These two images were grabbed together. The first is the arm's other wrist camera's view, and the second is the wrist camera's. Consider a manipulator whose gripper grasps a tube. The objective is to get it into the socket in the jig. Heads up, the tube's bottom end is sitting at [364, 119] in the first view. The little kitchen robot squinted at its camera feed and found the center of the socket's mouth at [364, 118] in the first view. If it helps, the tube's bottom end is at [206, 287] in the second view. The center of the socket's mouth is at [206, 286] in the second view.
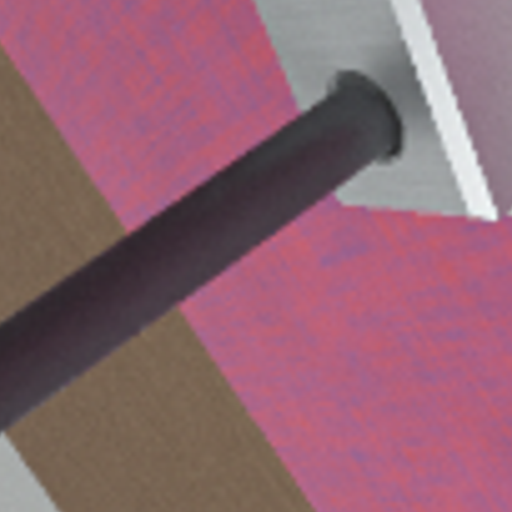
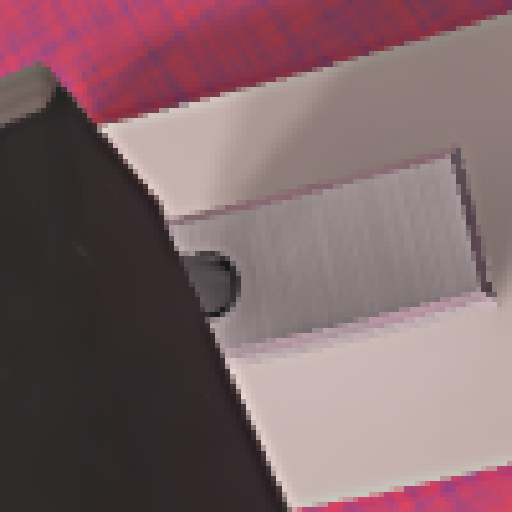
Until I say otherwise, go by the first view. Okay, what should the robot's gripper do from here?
It's lined up and straight, so push it straight in.
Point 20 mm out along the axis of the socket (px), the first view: [175, 252]
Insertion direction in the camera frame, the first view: [0.76, -0.56, 0.33]
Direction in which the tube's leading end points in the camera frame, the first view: [0.76, -0.56, 0.33]
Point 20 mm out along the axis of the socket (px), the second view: [158, 275]
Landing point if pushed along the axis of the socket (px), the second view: [206, 287]
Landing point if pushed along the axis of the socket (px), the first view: [365, 118]

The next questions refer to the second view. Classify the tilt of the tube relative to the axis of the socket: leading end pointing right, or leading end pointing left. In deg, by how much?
0°
